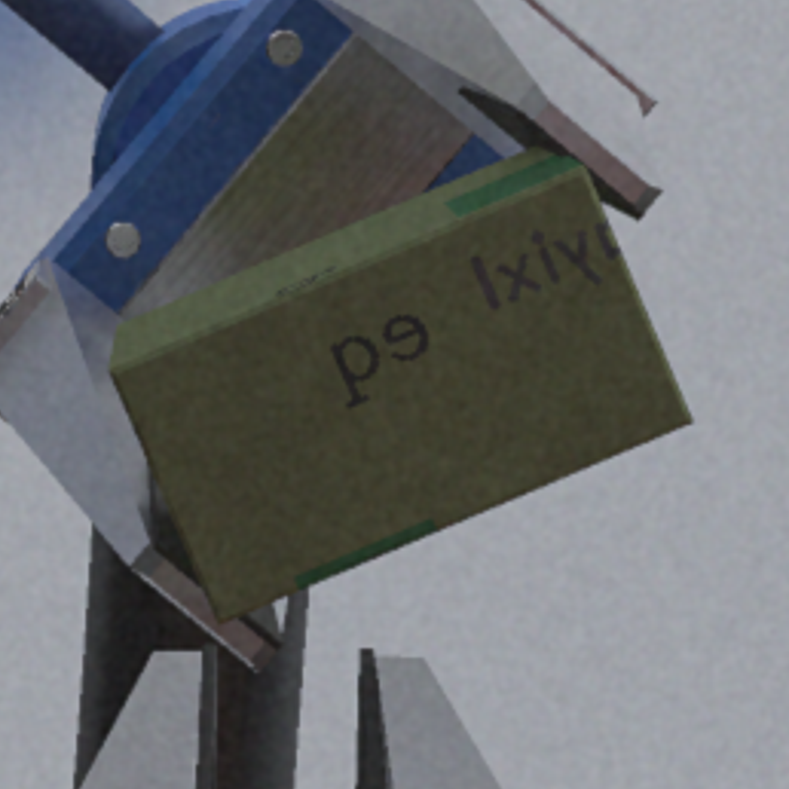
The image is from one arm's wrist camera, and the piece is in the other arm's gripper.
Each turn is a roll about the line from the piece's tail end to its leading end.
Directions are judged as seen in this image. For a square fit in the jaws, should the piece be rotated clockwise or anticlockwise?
anticlockwise
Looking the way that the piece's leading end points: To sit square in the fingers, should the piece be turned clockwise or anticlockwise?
clockwise
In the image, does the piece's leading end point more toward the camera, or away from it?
toward
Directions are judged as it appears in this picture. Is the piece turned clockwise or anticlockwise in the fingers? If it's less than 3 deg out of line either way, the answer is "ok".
clockwise
